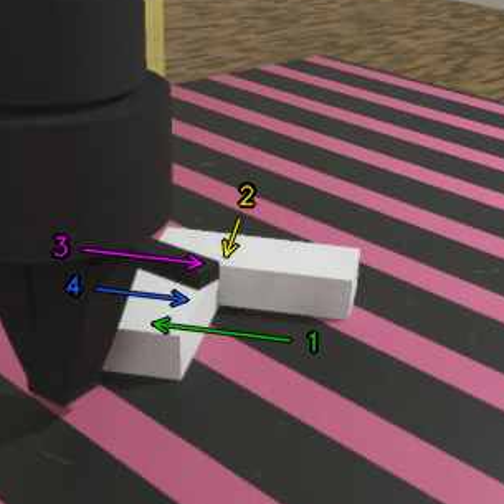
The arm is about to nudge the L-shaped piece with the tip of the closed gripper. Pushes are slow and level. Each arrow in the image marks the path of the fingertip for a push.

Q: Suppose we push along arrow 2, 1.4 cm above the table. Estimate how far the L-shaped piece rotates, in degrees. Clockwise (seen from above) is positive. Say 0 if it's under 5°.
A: 0
